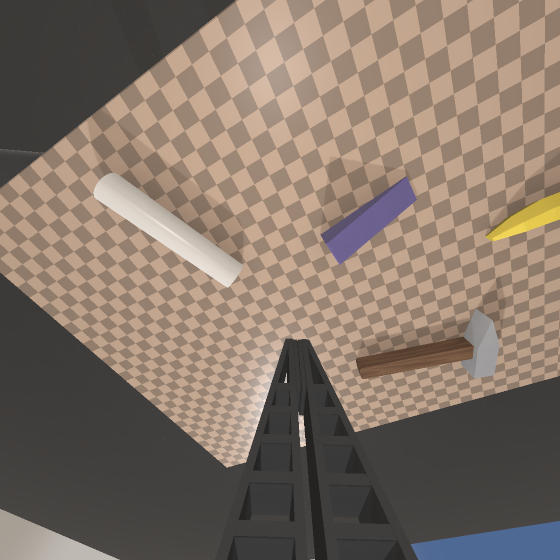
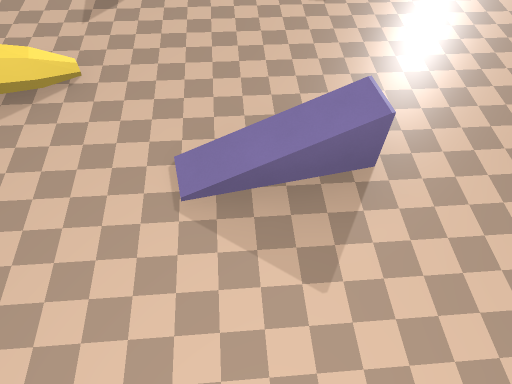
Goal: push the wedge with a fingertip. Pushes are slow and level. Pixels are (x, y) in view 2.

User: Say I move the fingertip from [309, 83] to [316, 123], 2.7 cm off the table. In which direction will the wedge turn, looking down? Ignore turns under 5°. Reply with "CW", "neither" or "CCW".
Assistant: CW
